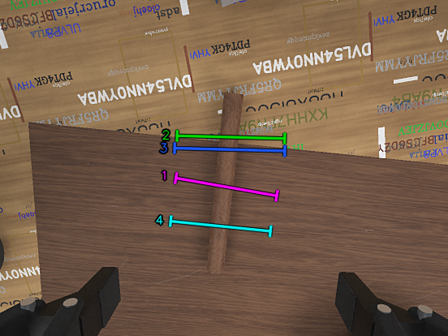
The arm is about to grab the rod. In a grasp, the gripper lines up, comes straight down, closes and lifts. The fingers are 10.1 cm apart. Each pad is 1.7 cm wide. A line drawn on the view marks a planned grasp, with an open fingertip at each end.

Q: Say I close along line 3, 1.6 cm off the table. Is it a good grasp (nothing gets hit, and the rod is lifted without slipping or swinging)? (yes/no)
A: no
